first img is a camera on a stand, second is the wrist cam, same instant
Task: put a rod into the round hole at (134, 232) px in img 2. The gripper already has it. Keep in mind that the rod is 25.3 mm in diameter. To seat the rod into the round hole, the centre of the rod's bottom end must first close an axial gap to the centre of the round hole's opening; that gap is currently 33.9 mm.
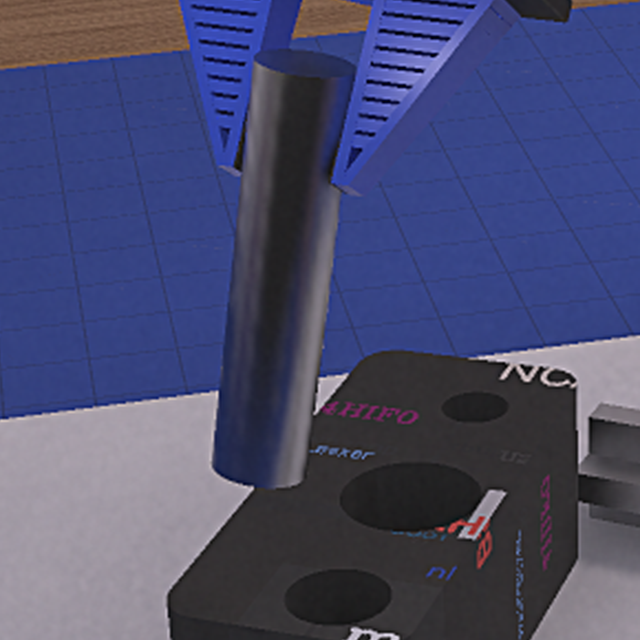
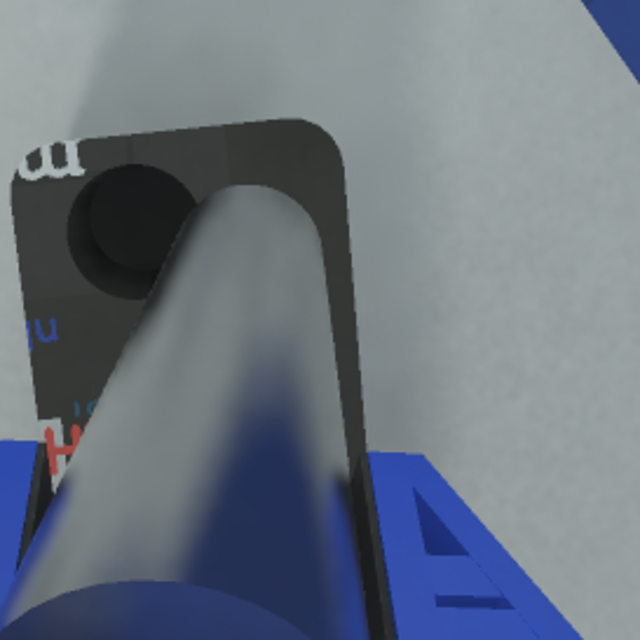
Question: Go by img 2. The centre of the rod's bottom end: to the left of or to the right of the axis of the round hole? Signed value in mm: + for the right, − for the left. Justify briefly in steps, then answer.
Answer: Tip at (248, 256), round hole at (134, 232)
Gap along the axis ≈ 33.9 mm
Pushed straight in, it lands at (237, 237)
Its miss has a component of 102.2 px to the right
Scale that way ≈ 4.76 px/mm
Offset = 102.2 / 4.76 = 21.5 mm
Answer: 21.5

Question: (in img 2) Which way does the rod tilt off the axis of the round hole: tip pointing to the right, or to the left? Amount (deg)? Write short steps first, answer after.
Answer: Tip at (248, 256)
50 mm back along its center line: (229, 372)
If it were straight, that would be at (277, 307)
The difference has a component of 47.3 px to the left
At about 8.47 px/mm, that's 47.3 / 8.47 = 5.6 mm
Its tail end leans asin(5.6 / 50) = 6° that way, so its tip points to the right
Answer: 6° right

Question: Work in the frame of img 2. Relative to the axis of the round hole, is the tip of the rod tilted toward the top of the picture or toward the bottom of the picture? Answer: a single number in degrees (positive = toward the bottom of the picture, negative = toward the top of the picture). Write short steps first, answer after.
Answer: Tip at (248, 256)
50 mm back along its center line: (229, 372)
If it were straight, that would be at (277, 307)
The difference has a component of 66.5 px toward the bottom of the picture
At about 8.31 px/mm, that's 66.5 / 8.31 = 8.0 mm
Its tail end leans asin(8.0 / 50) = 9° that way, so its tip points toward the top of the picture
Answer: -9

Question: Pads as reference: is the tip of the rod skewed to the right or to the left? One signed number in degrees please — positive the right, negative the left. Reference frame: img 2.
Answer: 6

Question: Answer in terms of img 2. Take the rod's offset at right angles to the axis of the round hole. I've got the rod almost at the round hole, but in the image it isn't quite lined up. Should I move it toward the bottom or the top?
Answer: top
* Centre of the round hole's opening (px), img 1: (337, 596)
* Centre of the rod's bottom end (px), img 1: (259, 468)
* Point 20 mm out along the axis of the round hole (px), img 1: (333, 531)
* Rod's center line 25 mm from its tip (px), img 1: (269, 379)
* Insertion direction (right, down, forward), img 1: [0.06, 0.85, 0.52]
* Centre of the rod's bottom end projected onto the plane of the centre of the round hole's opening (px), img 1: (268, 579)

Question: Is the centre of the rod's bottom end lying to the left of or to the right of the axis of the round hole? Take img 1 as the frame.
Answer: Left

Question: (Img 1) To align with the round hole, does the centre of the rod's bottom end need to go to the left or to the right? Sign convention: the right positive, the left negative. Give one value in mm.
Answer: 18.1
